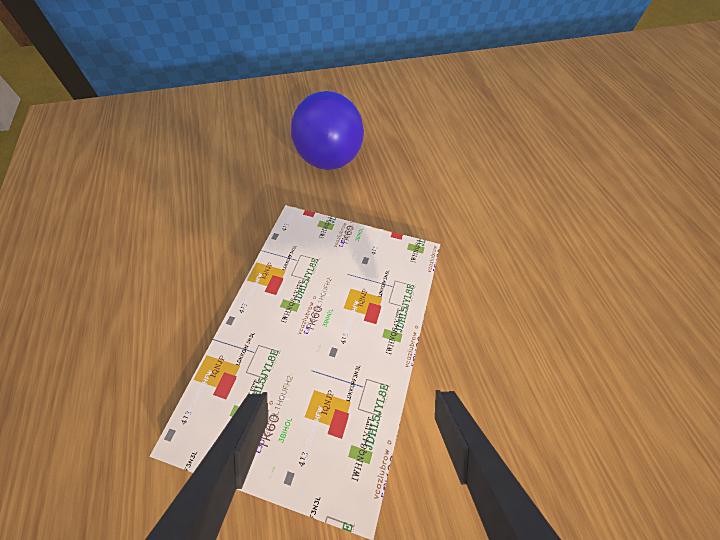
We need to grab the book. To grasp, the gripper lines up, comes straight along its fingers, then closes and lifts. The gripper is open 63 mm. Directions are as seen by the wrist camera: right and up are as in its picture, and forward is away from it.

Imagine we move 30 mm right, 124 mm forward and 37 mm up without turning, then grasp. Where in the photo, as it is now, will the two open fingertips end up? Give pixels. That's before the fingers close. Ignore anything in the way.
(354, 289) and (439, 289)

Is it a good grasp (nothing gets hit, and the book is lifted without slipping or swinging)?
No
